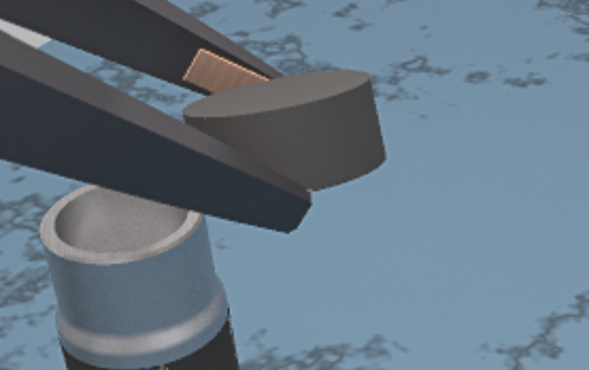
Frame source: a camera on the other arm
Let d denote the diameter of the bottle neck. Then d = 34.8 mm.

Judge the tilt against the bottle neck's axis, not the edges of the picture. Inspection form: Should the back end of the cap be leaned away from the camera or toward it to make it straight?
The back end should be leaned 19° toward the camera.

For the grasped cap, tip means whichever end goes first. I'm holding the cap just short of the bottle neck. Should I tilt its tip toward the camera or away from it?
Away from the camera.

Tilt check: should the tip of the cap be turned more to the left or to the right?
left

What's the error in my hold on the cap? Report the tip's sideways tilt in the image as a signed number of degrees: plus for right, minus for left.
4°

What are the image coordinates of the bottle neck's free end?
(122,216)

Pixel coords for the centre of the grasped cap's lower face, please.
(295,174)

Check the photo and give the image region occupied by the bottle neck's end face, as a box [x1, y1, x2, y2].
[43, 176, 200, 259]

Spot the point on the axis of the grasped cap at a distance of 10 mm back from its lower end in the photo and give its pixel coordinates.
(285,129)

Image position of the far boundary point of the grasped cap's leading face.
(289,156)

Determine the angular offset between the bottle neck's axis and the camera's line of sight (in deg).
58

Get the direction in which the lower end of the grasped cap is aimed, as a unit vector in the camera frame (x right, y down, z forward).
[0.15, 0.93, 0.34]

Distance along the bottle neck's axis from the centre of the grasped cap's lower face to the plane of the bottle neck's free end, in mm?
8.7 mm

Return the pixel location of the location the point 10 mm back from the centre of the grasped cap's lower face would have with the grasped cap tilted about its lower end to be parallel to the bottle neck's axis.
(290,134)

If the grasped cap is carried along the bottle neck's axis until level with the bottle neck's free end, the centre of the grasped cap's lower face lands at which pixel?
(299,208)

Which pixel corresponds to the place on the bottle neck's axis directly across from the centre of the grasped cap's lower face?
(114,182)
